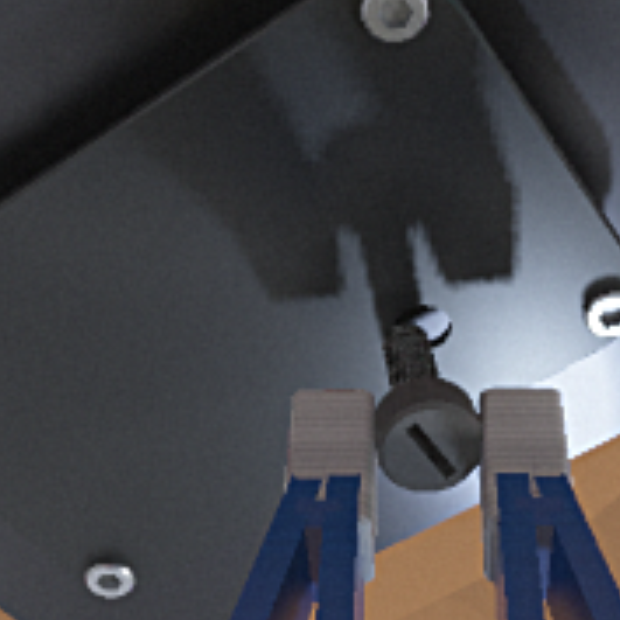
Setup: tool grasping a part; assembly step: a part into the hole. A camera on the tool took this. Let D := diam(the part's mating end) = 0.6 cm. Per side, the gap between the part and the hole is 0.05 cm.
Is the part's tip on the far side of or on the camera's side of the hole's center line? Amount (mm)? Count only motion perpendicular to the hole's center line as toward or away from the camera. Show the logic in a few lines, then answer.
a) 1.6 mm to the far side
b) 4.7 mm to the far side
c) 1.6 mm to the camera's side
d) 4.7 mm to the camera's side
Tip at [405, 343], hole at [422, 328]
Gap along the axis ≈ 0.6 mm
Pushed straight in, it lands at [405, 340]
Its miss has a component of 10.3 px away from the camera
Scale that way ≈ 6.51 px/mm
Offset = 10.3 / 6.51 = 1.6 mm
So: a
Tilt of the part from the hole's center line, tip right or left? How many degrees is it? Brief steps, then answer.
Tip at [405, 343]
20 mm back along its center line: [427, 434]
If it were straight, that would be at [415, 458]
The difference has a component of 14.2 px right
At about 9.35 px/mm, that's 14.2 / 9.35 = 1.5 mm
Its tail end leans asin(1.5 / 20) = 4° that way, so its tip points left
So: left, 4°
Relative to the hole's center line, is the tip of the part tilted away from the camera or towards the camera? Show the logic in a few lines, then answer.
If it were straight, the part would be seen about 38° from end-on
It's seen about 30° from end-on
Its tail end leans 38 - 30 = 8° towards the camera, so its tip points away from the camera
So: away
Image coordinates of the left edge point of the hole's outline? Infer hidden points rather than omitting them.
[394, 331]
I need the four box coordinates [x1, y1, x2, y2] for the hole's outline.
[394, 305, 451, 351]
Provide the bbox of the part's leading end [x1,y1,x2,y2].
[382, 322, 429, 364]
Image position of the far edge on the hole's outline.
[424, 350]
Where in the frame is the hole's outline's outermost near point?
[420, 305]
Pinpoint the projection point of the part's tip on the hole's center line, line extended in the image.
[423, 331]
